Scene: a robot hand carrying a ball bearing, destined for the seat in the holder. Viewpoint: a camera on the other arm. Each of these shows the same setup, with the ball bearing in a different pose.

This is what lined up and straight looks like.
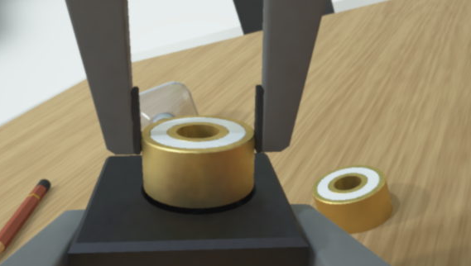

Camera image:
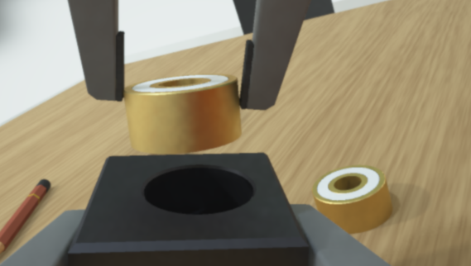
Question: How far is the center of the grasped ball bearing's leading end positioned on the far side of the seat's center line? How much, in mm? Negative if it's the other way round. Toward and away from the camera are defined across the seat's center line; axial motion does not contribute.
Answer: 2.2
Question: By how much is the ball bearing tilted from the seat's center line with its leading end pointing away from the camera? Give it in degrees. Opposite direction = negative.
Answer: -5
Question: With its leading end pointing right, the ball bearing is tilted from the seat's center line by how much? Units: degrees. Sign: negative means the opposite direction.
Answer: 5
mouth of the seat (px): (198, 186)

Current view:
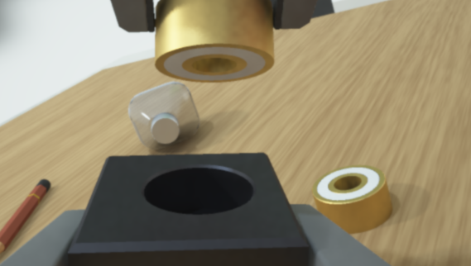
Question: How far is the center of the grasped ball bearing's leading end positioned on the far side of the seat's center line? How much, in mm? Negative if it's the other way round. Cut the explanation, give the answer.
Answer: 0.9
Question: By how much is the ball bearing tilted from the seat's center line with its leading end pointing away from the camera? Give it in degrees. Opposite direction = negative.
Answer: -30
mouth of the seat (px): (198, 186)

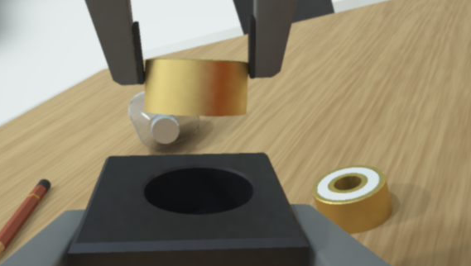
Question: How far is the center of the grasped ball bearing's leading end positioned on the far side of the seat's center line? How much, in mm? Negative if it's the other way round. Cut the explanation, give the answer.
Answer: 15.7
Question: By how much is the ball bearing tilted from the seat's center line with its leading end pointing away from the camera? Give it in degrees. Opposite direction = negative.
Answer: -12
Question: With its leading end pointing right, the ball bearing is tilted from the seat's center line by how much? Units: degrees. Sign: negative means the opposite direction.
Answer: -2
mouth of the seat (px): (198, 186)

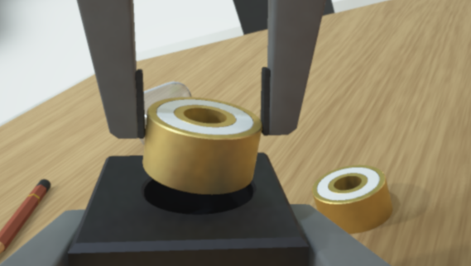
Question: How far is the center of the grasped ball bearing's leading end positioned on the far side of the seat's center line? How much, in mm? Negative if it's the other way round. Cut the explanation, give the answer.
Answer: 0.0
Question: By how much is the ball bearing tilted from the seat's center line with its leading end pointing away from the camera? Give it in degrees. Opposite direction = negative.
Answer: 3
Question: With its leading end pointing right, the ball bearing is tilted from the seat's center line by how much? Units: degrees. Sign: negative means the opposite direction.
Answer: -8
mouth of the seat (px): (198, 186)

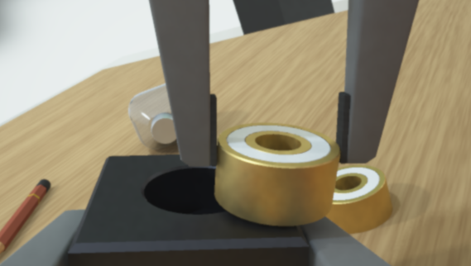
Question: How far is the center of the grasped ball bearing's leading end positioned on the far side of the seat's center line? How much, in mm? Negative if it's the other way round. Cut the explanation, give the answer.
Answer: -6.6
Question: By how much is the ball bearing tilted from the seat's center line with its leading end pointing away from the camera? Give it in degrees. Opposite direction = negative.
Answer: 1
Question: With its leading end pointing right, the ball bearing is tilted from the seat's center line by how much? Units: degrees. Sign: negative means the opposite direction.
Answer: -3
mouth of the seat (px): (198, 186)

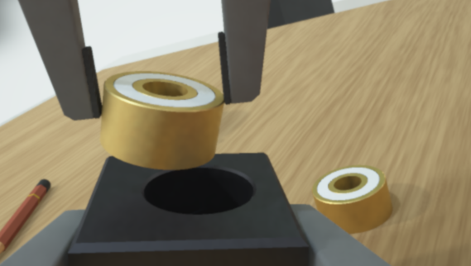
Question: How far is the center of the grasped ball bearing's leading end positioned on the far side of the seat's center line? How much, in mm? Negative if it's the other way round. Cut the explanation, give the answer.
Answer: -1.9
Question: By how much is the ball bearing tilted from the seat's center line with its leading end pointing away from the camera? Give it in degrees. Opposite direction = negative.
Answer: 4
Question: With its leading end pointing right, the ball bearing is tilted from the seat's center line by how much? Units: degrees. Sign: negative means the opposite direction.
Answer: -9
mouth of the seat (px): (198, 186)

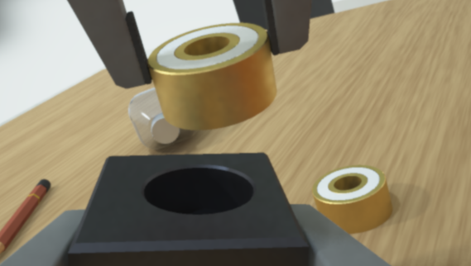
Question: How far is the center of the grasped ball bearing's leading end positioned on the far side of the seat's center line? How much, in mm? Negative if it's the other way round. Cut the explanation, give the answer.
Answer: 0.9
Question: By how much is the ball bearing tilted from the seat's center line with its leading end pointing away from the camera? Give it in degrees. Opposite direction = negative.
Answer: 12
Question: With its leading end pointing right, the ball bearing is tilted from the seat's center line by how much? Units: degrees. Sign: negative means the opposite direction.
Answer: 12
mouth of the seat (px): (198, 186)
